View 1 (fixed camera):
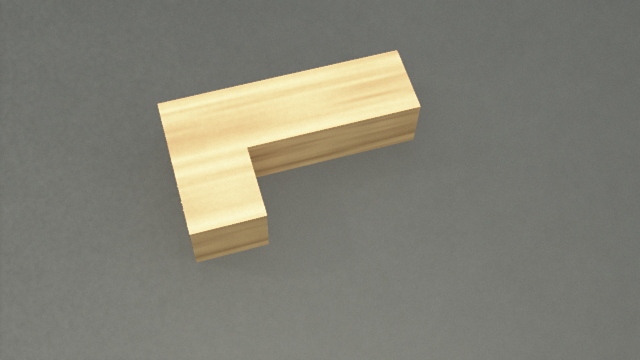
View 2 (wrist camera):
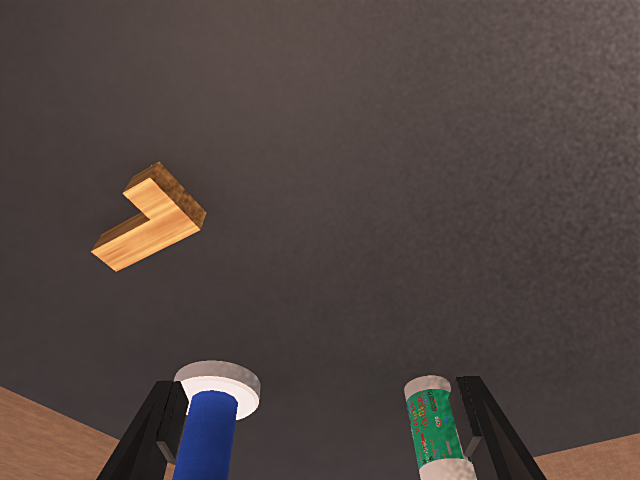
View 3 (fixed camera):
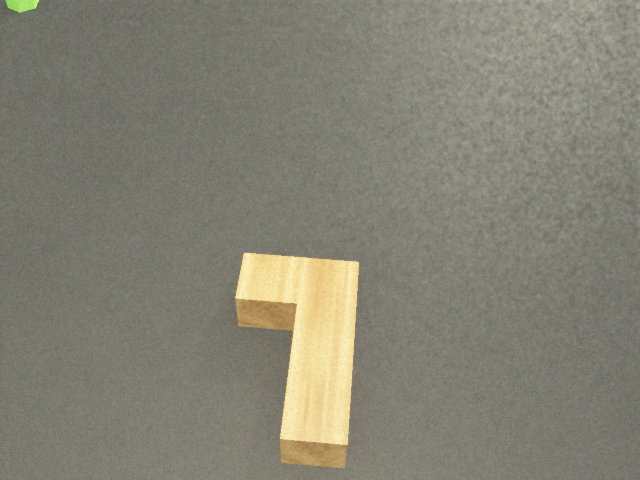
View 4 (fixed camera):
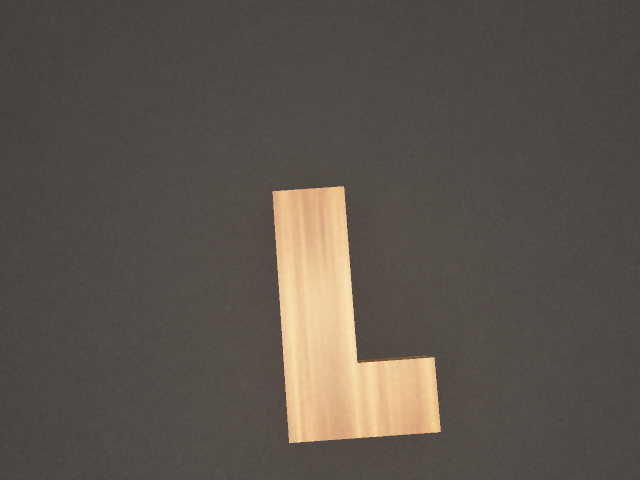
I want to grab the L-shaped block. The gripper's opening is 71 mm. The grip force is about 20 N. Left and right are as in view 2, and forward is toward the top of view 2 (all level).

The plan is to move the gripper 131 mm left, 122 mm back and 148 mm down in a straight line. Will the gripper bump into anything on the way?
No
